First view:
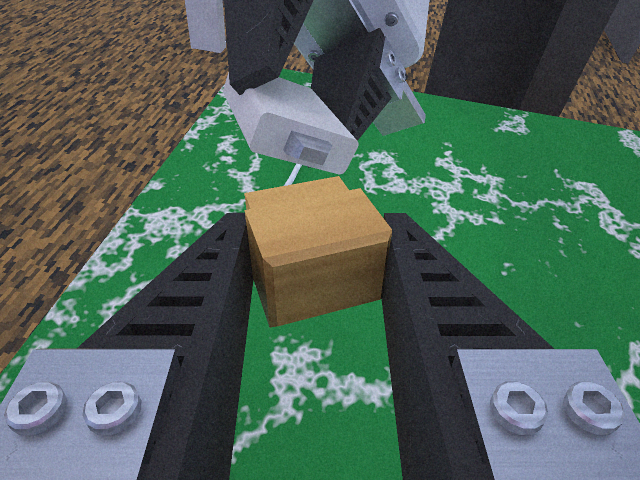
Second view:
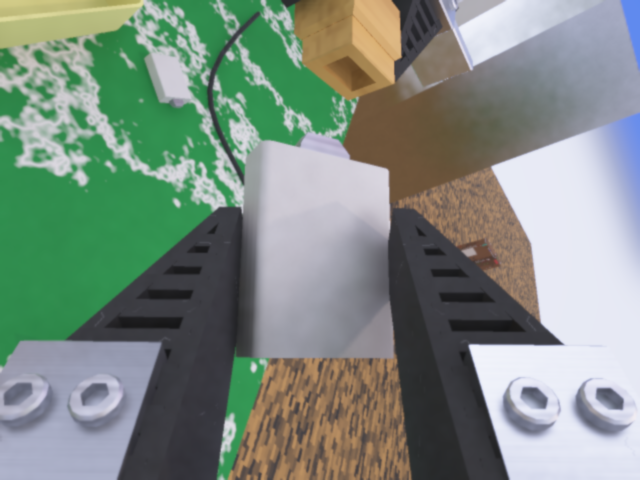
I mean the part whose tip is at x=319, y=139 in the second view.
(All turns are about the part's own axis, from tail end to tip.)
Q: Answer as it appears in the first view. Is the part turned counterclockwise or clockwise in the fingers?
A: counterclockwise

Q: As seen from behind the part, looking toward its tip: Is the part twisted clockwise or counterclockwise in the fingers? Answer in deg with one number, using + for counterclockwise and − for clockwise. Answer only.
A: -28

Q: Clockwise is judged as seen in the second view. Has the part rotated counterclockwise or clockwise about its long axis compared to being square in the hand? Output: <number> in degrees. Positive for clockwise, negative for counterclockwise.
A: 28

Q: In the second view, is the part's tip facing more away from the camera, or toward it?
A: away
